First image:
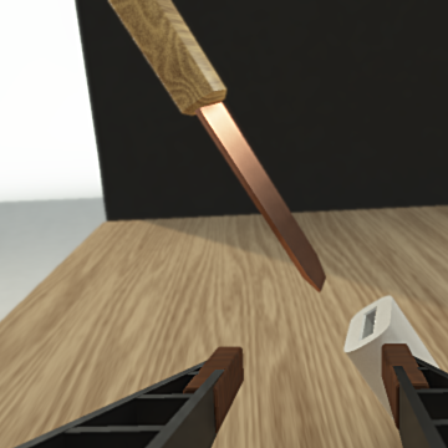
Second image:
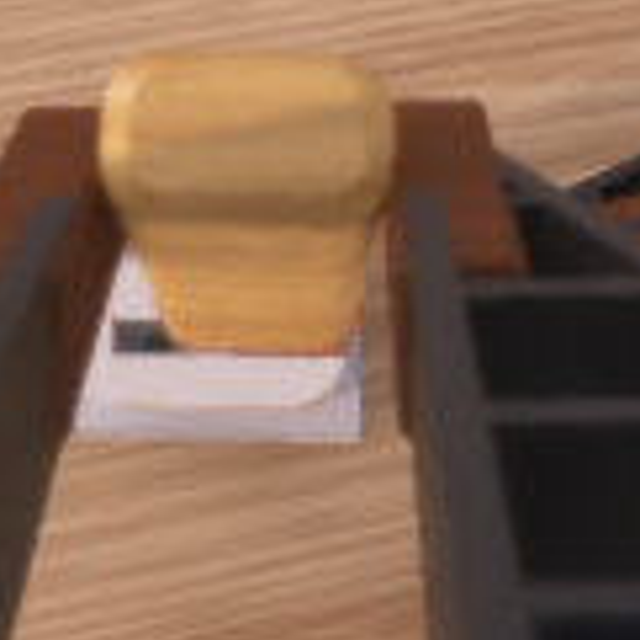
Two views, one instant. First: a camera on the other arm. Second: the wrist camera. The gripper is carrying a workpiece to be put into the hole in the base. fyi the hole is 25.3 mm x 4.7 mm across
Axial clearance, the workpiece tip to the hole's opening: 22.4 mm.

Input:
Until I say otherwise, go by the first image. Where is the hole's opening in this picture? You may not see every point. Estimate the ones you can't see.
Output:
(368, 323)

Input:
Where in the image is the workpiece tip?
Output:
(322, 284)

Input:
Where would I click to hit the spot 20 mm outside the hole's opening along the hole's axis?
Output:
(337, 277)

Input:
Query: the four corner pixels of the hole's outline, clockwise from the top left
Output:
(365, 313), (375, 307), (371, 333), (360, 340)

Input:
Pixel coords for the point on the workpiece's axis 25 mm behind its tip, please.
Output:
(282, 222)

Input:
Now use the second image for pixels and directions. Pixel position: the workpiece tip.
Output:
(261, 353)

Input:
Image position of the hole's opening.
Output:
(205, 337)

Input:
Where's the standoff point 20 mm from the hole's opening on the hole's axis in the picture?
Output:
(196, 329)

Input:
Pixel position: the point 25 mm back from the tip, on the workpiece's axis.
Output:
(260, 333)

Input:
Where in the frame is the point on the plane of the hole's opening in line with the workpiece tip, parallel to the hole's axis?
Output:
(268, 361)

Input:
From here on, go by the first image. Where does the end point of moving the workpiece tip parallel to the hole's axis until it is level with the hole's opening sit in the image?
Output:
(359, 336)

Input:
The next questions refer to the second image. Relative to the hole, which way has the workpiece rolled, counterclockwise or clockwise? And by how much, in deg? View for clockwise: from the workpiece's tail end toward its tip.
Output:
1 deg clockwise

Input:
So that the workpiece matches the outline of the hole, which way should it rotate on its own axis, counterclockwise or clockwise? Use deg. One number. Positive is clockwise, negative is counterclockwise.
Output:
-1

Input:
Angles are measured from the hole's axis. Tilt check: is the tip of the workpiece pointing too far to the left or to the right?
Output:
left

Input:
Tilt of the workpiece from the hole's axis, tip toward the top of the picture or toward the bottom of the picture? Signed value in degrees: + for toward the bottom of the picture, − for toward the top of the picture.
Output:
3

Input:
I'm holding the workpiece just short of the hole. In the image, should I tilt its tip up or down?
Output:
Up

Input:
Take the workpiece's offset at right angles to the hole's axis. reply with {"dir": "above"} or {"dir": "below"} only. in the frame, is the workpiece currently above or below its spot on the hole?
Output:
{"dir": "below"}

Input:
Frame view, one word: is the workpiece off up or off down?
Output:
down

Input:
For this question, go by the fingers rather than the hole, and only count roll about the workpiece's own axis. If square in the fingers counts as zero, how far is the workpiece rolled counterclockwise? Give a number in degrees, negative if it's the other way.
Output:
-3

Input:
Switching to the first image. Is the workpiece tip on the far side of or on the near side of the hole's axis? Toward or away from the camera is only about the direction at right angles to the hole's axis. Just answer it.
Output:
Near side

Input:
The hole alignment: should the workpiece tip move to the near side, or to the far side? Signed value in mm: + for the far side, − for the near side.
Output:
7.7
